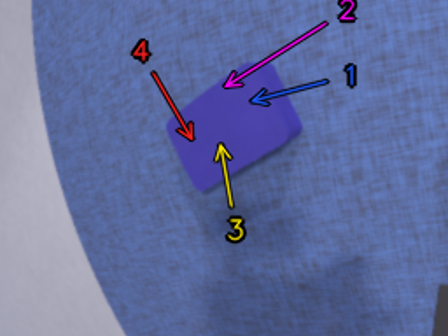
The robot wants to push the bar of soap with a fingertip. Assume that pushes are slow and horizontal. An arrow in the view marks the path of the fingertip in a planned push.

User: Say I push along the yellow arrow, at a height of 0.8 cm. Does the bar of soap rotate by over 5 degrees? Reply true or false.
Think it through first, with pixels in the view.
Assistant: The push goes from (231, 206) to (220, 145).
In the view, it goes mostly up.
The center of mass is at (230, 127).
The push's line passes left of the center of mass.
Pushing up, left of the center of mass, turns it clockwise.
Answer: true
